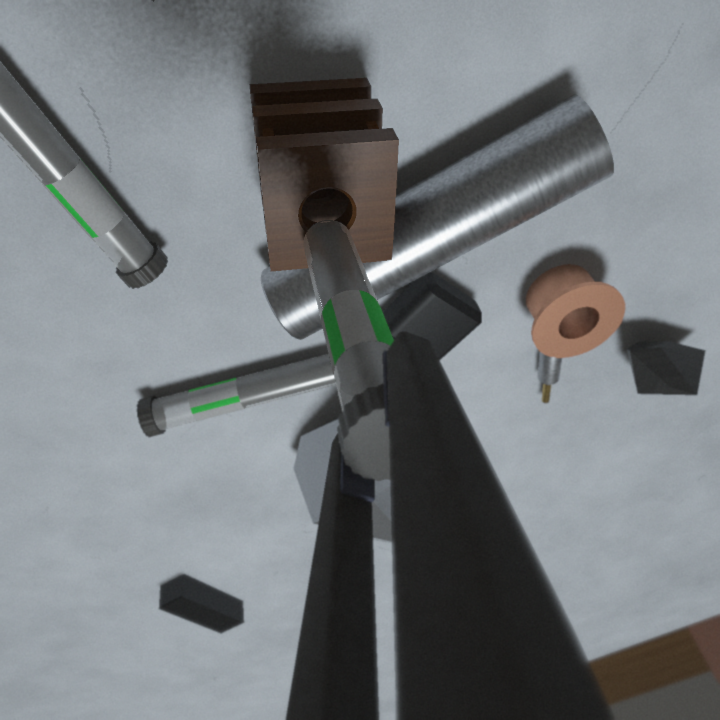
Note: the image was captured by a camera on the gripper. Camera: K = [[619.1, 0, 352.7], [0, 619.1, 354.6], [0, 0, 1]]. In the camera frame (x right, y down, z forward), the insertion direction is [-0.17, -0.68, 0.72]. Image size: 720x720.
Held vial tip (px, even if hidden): [327, 241]
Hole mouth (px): [327, 214]
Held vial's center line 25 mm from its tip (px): [340, 282]
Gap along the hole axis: 3.5 mm
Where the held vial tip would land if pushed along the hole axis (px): [325, 234]
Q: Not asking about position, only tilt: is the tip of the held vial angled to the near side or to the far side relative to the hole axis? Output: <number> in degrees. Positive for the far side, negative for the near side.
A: 9
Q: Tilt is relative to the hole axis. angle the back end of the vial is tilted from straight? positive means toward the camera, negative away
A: +9°
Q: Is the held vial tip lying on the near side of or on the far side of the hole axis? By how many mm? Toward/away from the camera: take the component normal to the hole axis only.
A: 6.4 mm to the far side
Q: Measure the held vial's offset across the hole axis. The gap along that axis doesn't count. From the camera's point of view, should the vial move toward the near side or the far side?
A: Toward the near side.
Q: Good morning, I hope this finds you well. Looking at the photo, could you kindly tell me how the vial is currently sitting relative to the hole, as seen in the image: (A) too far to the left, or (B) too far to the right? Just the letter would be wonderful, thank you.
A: A
